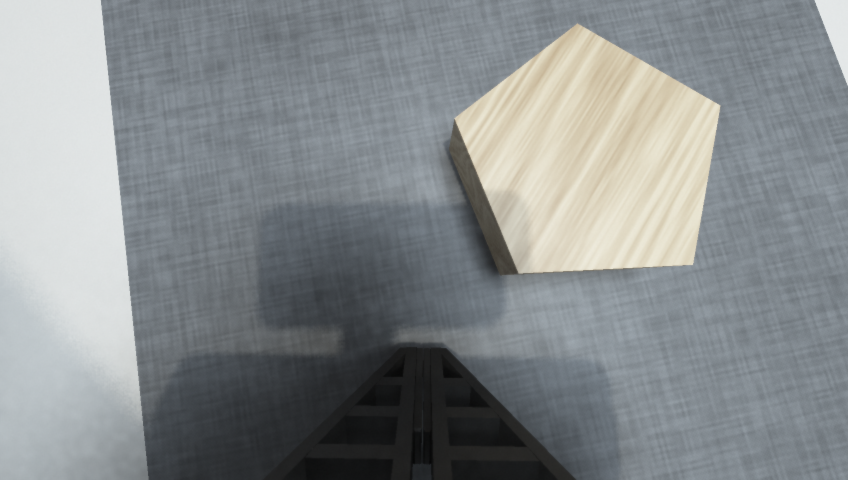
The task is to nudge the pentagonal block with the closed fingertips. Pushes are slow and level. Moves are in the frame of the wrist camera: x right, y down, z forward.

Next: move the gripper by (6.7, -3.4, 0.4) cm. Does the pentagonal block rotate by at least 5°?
Yes.
